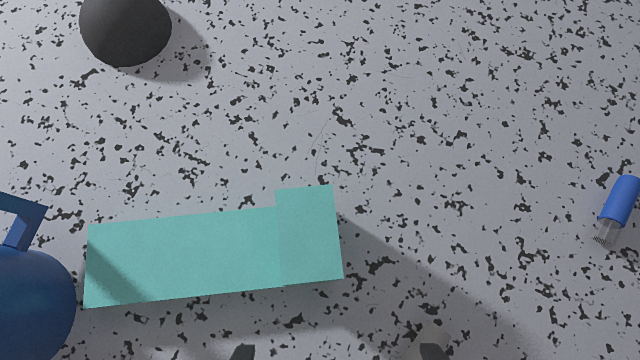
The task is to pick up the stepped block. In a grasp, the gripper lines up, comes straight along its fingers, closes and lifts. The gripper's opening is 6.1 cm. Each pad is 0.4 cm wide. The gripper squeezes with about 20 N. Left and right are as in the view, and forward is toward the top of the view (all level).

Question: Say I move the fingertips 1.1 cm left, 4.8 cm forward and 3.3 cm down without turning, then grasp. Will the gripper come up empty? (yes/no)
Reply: yes
